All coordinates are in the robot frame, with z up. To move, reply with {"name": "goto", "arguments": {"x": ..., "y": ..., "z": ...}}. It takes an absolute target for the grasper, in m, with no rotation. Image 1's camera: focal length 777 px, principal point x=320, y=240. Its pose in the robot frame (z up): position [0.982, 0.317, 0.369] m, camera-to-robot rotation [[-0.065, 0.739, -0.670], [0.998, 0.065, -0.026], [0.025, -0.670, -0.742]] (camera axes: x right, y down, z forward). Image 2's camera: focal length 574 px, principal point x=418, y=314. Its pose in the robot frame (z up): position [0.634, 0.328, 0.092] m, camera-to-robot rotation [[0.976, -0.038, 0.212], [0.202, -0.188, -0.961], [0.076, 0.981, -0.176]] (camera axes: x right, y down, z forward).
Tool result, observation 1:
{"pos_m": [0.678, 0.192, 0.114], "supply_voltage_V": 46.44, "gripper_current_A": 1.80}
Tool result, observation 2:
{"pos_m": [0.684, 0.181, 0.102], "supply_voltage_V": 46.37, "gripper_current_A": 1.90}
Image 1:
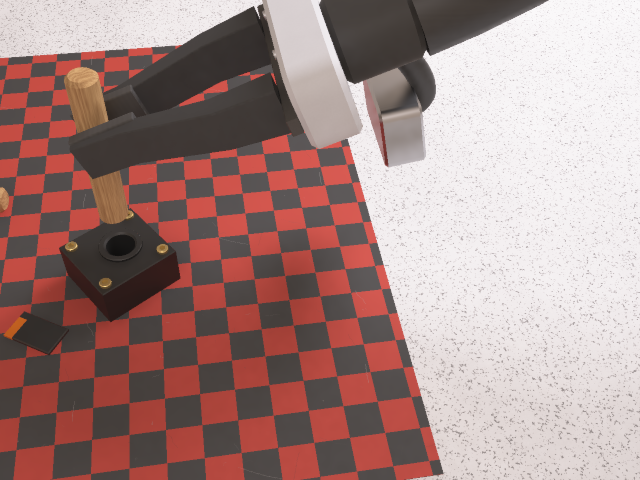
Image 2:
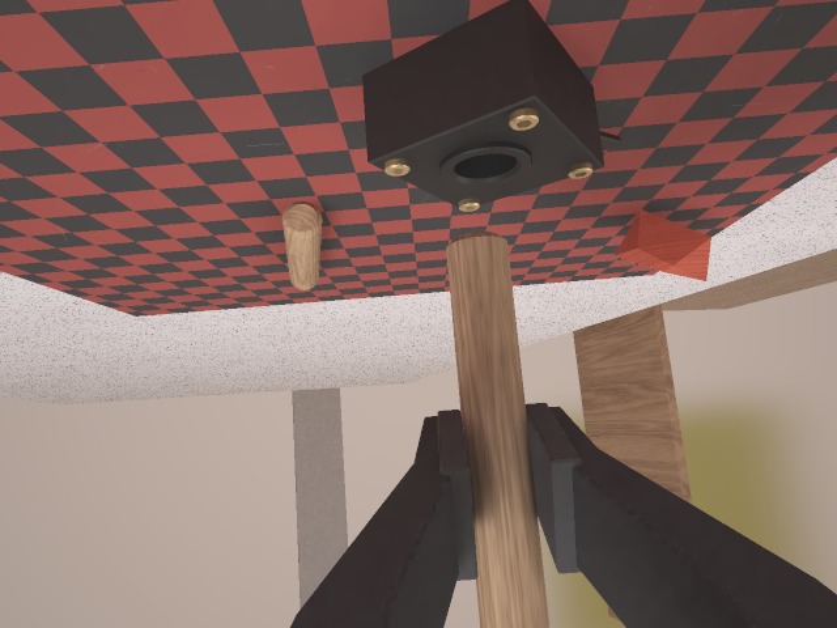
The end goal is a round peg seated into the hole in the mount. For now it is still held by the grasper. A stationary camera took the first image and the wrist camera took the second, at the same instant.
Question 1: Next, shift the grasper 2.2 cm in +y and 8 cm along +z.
{"name": "goto", "arguments": {"x": 0.684, "y": 0.203, "z": 0.182}}
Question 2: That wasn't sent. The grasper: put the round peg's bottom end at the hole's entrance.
{"name": "goto", "arguments": {"x": 0.688, "y": 0.182, "z": 0.083}}
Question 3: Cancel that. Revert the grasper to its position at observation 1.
{"name": "goto", "arguments": {"x": 0.678, "y": 0.192, "z": 0.114}}
